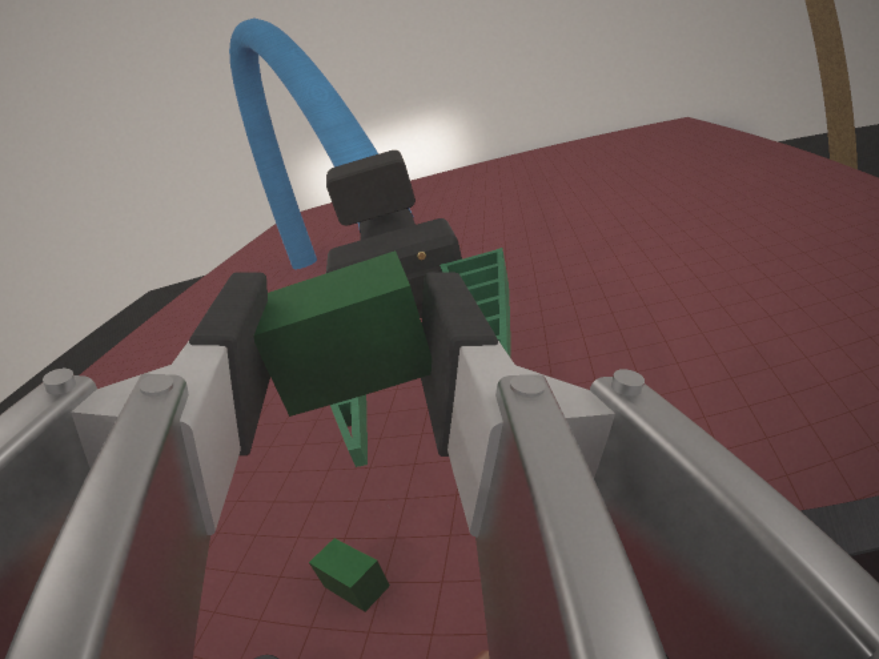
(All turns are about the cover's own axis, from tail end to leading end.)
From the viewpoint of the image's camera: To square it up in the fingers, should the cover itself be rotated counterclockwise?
no
